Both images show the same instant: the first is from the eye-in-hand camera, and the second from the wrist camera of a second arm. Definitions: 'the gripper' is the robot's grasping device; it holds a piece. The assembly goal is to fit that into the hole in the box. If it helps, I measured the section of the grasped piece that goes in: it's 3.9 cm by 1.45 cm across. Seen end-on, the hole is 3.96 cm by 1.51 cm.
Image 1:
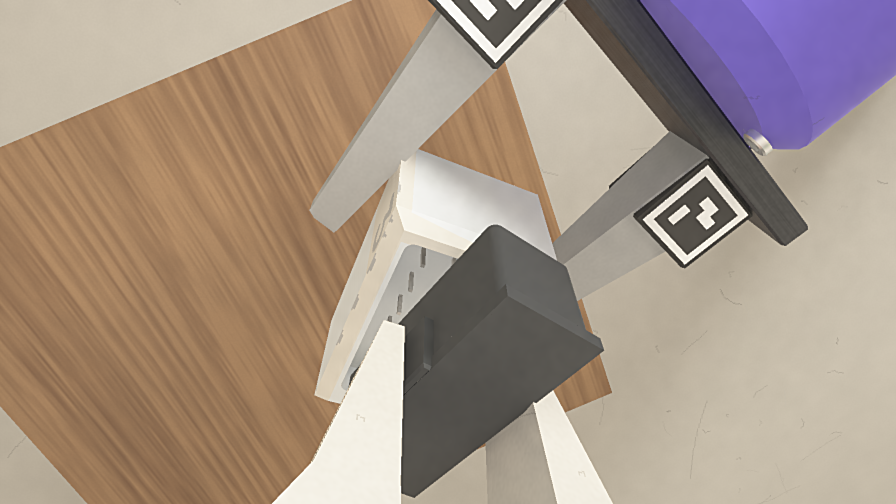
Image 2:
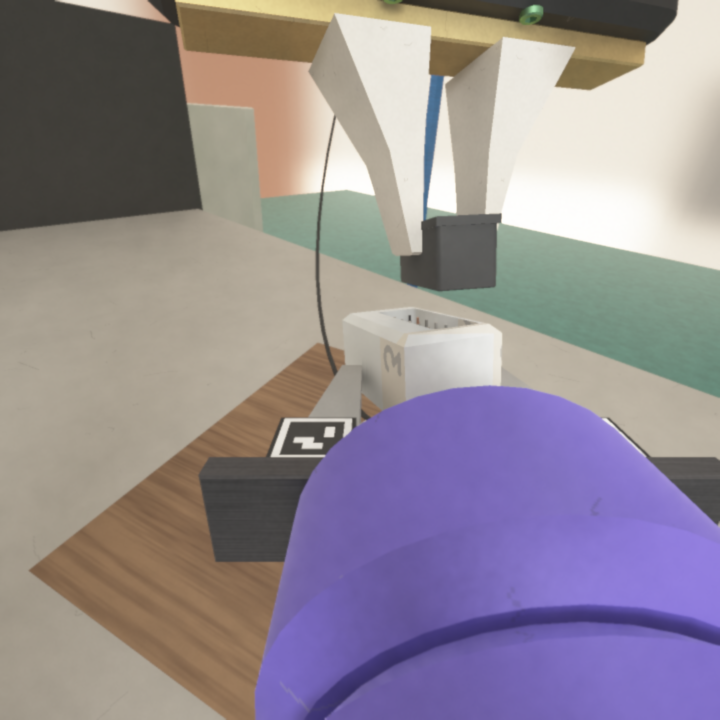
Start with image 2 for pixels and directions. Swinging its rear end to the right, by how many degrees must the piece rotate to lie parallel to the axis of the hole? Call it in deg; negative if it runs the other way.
0
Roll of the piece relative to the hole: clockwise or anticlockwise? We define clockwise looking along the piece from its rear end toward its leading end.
Clockwise
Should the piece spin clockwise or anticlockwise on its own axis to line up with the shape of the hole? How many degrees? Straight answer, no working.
Anticlockwise, 13 degrees
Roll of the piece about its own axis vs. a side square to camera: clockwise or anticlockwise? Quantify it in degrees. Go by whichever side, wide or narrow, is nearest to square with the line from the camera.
Anticlockwise, 18 degrees
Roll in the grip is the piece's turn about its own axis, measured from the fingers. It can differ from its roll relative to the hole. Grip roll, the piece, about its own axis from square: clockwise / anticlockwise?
Clockwise
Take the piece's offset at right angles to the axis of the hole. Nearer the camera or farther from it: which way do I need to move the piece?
Farther from it.
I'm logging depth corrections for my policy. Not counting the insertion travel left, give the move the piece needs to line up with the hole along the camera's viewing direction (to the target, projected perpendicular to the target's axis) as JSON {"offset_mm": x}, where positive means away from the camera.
{"offset_mm": 13.8}
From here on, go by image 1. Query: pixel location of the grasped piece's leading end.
(450, 327)
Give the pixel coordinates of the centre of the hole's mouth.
(408, 334)
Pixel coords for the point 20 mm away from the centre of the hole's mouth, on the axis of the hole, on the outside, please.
(402, 425)
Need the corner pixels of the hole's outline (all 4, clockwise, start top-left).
(407, 241), (490, 269), (408, 406), (339, 388)
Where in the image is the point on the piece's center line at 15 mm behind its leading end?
(452, 407)
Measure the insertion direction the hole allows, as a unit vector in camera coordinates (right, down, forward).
[-0.02, -0.60, 0.80]
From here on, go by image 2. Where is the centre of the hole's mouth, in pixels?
(422, 317)
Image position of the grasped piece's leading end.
(441, 284)
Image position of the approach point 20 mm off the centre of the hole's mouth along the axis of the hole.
(421, 252)
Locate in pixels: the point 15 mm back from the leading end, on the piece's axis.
(440, 227)
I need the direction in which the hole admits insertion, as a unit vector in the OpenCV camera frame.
[0.05, 0.97, 0.24]
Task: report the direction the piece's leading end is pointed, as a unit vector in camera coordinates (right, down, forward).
[0.06, 0.97, 0.24]
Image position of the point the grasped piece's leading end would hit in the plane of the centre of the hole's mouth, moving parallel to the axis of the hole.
(441, 324)
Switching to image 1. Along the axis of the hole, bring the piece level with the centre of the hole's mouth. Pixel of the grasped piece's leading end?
(449, 281)
